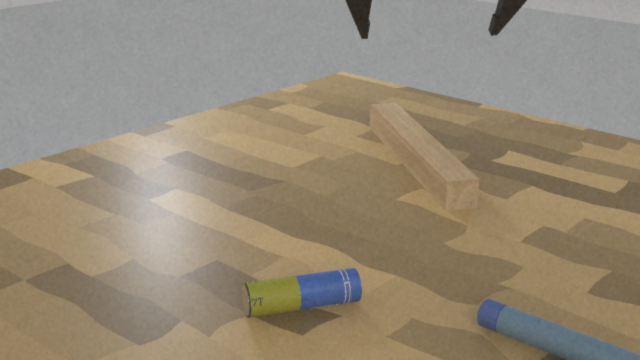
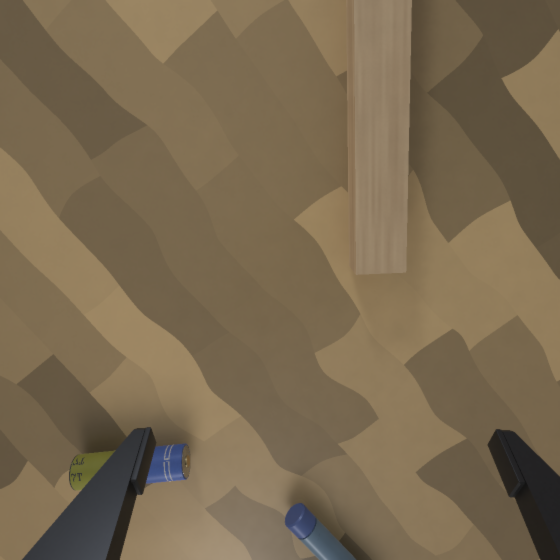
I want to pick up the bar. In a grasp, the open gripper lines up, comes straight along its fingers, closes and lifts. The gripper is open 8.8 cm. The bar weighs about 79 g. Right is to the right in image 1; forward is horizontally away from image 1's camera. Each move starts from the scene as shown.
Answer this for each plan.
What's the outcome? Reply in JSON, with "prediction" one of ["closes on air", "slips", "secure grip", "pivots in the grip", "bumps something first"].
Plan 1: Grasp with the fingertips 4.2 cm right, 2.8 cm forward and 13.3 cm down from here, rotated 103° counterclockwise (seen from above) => {"prediction": "bumps something first"}
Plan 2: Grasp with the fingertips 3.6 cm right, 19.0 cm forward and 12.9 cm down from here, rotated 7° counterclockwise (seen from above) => {"prediction": "bumps something first"}
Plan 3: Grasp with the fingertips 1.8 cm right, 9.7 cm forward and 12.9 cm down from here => {"prediction": "secure grip"}
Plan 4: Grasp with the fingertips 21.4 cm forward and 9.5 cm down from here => {"prediction": "closes on air"}
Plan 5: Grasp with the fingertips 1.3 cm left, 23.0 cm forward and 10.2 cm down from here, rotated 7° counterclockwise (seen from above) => {"prediction": "closes on air"}
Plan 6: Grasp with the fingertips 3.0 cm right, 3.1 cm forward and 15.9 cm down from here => {"prediction": "bumps something first"}
